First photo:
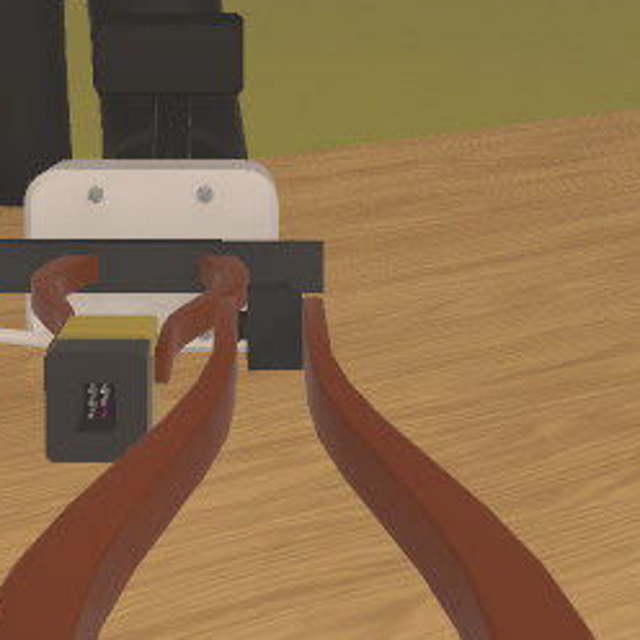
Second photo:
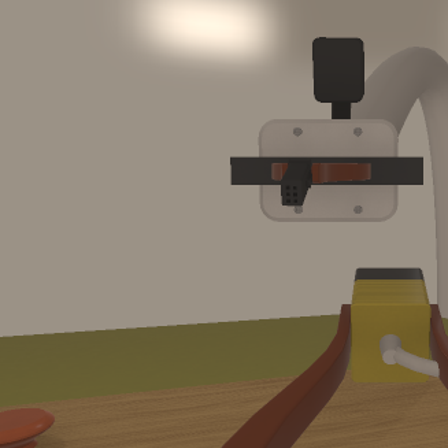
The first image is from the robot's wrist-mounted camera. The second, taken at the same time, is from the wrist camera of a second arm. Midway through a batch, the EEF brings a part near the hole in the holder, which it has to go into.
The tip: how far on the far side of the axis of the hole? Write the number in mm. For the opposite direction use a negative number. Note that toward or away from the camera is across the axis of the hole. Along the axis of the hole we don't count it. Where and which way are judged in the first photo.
-34.6
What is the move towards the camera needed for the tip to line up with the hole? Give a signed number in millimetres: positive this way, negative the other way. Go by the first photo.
-34.6
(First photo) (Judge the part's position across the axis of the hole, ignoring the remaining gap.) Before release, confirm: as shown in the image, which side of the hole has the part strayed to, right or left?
Right
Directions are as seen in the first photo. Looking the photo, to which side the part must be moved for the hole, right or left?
Left
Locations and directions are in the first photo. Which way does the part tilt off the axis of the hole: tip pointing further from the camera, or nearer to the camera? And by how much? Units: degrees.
further, 9 degrees
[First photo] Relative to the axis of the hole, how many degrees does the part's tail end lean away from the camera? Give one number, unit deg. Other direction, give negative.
-9
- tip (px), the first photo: (269, 311)
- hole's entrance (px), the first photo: (95, 408)
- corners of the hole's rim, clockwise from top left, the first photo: (75, 383), (115, 383), (115, 433), (76, 433)
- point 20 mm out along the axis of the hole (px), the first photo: (77, 453)
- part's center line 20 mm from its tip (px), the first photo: (274, 329)
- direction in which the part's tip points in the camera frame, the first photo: [-0.02, 0.08, 1.00]
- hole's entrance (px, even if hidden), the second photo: (388, 301)
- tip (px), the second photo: (291, 193)
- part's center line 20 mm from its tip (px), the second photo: (299, 174)
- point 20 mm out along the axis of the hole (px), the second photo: (387, 276)
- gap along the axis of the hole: 27.4 mm
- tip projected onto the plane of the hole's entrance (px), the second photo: (275, 213)
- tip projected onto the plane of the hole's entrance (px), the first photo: (265, 269)
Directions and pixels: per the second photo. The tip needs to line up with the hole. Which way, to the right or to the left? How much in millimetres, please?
right, 40.1 mm
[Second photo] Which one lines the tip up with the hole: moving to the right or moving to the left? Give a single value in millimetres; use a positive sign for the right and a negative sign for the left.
40.1
